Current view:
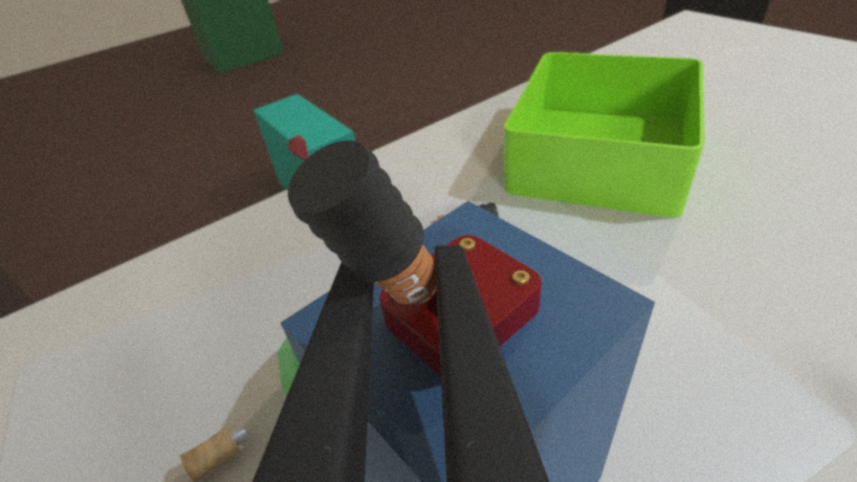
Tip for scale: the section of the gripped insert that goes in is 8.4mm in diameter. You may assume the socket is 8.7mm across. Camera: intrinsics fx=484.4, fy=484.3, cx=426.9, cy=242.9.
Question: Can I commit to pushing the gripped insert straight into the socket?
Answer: Not yet. Swing the gripped insert's tail end 18 deg to the right and 11 deg away from the viewer, pivoting on its tip. Shift the gripped insert 3 mm to the right and 1 mm toward the viewer. Then push it straight in.
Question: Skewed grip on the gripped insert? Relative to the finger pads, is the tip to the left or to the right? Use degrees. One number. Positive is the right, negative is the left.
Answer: 22
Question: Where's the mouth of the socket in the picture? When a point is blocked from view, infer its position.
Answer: [436, 304]
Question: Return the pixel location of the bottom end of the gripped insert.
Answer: [421, 289]
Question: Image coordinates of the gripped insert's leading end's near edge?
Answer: [424, 302]
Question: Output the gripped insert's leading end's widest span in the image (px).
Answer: 31
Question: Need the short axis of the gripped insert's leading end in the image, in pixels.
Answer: 25
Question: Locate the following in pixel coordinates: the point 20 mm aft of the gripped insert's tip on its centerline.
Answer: [386, 247]
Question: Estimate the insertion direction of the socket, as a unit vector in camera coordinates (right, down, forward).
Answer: [0.10, 0.75, 0.66]
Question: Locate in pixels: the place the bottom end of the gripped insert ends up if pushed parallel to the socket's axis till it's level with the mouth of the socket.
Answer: [423, 303]
